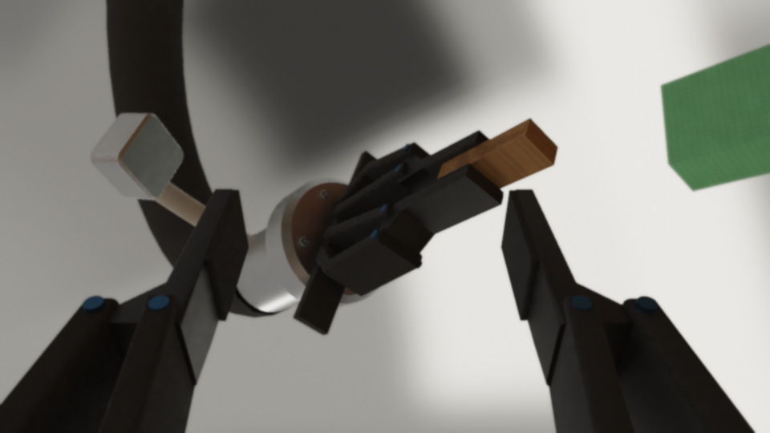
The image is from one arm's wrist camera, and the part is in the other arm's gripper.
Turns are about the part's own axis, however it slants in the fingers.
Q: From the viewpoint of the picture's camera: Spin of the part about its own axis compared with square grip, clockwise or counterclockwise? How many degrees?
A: 3.8° clockwise
